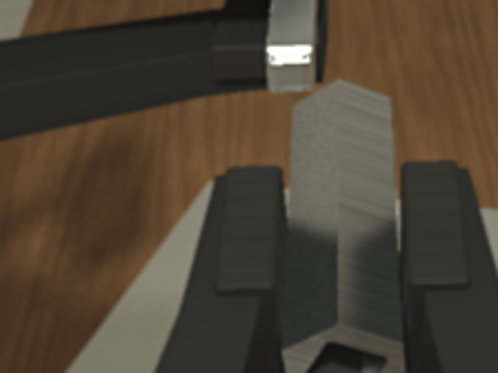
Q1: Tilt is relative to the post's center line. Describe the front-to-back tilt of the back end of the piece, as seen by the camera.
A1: Leaning away from the camera

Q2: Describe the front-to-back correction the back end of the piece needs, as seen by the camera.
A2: Leaning toward the camera

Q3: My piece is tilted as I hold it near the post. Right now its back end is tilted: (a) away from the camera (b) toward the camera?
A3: a

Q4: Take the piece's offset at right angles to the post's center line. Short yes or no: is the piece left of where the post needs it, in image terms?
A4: No

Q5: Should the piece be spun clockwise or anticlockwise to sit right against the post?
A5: anticlockwise

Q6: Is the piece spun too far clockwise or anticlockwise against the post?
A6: clockwise
